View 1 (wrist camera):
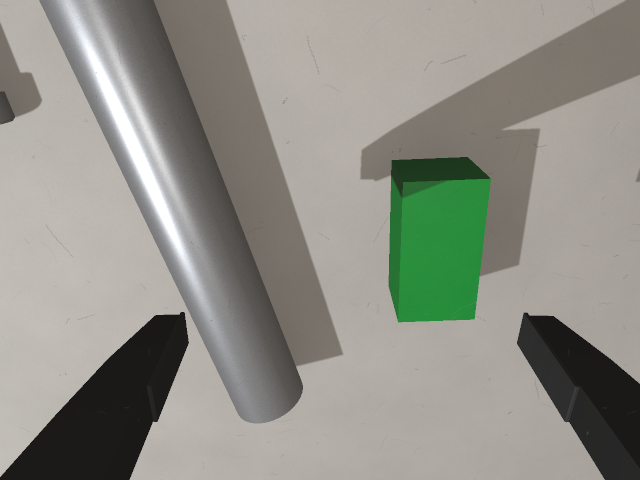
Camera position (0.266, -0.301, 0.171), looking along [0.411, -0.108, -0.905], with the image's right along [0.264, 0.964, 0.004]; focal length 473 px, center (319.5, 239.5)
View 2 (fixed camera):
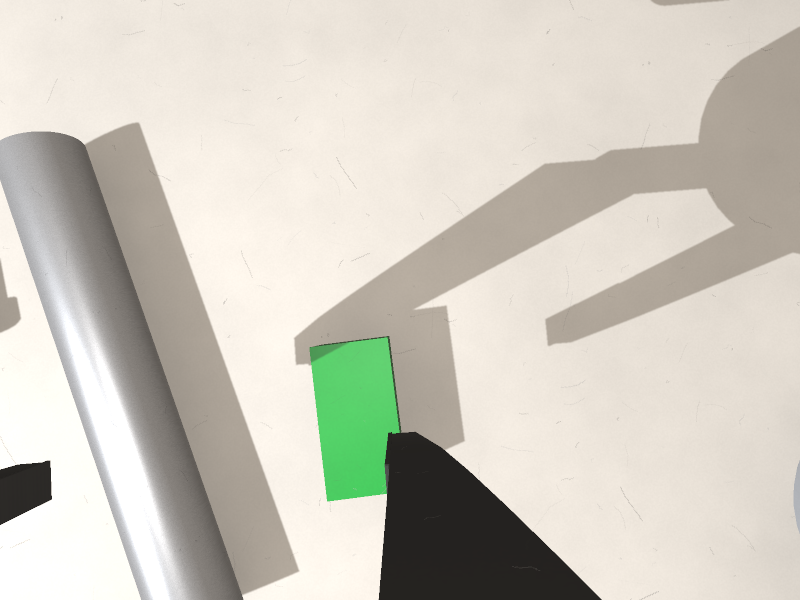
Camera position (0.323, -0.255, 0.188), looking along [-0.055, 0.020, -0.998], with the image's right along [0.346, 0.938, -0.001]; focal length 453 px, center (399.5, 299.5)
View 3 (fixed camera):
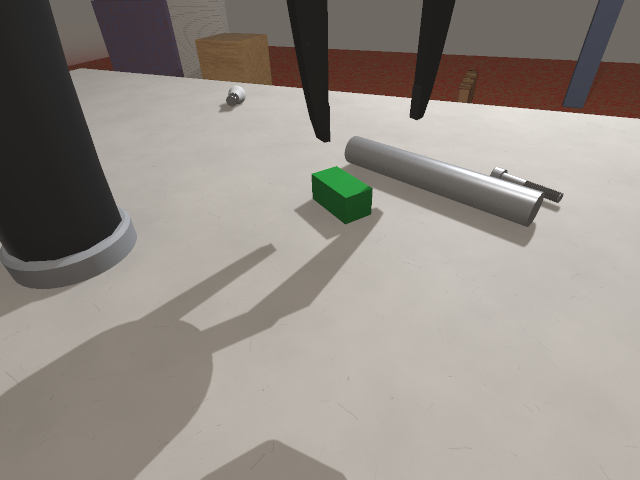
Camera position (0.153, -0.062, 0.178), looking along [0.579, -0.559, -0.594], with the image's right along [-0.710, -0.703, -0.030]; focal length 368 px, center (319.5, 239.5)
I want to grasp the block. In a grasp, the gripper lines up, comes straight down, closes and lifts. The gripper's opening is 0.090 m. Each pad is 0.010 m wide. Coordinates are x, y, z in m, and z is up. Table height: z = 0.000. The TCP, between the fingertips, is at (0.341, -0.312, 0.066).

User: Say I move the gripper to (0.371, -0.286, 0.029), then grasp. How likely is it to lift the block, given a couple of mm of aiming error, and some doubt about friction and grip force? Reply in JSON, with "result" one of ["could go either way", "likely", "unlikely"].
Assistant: {"result": "unlikely"}

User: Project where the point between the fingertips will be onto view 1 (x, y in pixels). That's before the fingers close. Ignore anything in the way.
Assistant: (435, 315)

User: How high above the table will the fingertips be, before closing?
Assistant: 0.029 m
